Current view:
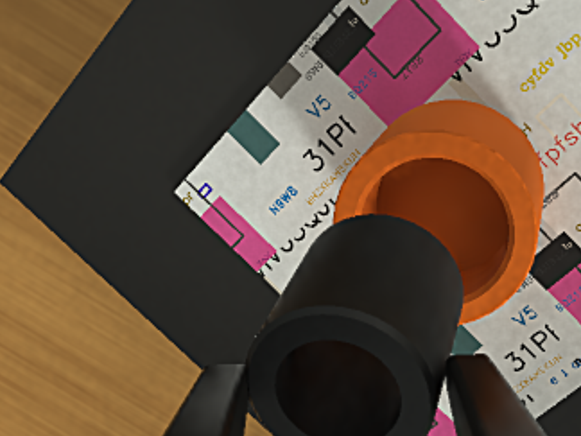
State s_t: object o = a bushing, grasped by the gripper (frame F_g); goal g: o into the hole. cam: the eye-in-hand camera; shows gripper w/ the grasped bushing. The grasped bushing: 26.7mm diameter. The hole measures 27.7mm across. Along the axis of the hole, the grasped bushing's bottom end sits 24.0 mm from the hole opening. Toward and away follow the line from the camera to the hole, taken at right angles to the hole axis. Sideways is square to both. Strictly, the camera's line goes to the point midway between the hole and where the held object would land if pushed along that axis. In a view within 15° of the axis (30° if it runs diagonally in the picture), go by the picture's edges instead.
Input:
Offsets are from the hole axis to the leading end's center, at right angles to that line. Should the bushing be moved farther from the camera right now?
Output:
No
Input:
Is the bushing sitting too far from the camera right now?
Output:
Yes
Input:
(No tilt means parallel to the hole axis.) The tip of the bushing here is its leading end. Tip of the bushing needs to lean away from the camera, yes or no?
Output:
Yes
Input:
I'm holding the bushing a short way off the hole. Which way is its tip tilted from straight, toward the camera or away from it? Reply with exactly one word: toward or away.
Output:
toward
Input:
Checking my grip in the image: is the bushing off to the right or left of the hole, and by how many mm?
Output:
Left, 4 mm
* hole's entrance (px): (432, 233)
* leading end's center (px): (381, 290)
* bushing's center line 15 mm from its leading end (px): (360, 339)
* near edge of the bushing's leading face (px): (414, 223)
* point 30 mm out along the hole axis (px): (402, 297)
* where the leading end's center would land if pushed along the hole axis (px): (407, 240)
